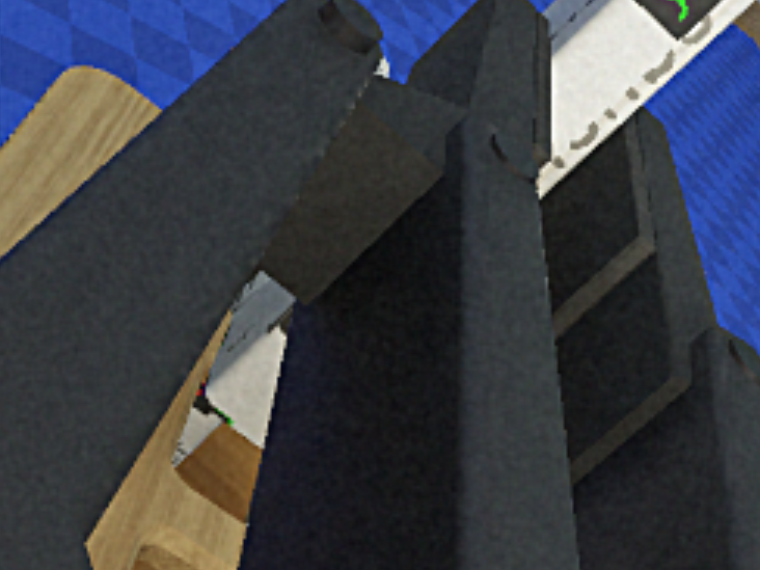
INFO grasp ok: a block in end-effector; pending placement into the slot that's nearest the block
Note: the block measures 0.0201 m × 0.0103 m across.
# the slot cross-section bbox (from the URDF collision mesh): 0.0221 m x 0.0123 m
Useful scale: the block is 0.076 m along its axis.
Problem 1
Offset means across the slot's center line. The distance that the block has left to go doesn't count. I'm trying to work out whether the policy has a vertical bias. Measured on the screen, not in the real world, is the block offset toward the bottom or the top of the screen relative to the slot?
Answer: Top
